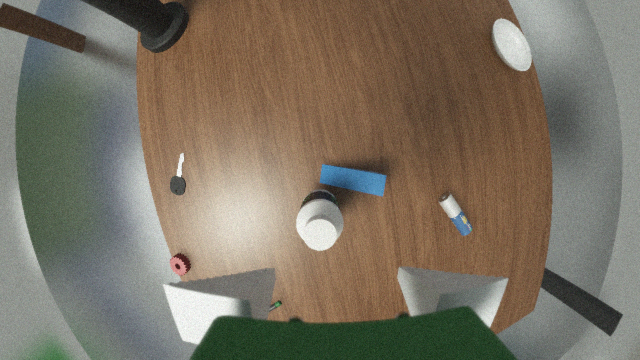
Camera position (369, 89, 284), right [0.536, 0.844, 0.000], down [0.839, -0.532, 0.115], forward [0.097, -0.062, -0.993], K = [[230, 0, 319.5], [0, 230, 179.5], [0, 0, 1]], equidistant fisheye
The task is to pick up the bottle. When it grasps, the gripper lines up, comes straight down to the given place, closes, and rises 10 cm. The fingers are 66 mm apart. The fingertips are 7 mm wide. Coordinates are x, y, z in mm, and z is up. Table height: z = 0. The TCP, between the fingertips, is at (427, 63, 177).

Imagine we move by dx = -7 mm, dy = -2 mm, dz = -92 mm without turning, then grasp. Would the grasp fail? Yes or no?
No

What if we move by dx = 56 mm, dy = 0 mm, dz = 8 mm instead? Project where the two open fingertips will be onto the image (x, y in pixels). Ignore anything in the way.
(330, 345) and (433, 333)

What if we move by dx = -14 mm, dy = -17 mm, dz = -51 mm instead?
(258, 235) and (348, 237)

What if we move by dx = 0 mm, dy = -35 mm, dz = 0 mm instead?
(229, 296) and (343, 303)

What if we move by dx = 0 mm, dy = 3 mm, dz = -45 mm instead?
(289, 241) and (382, 240)

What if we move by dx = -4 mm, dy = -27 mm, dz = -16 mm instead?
(242, 274) and (348, 278)

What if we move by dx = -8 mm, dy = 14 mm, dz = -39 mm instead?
(295, 227) and (392, 226)

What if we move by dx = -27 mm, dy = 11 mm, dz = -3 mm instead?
(262, 220) and (391, 221)

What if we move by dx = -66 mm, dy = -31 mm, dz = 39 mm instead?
(117, 215) and (258, 229)
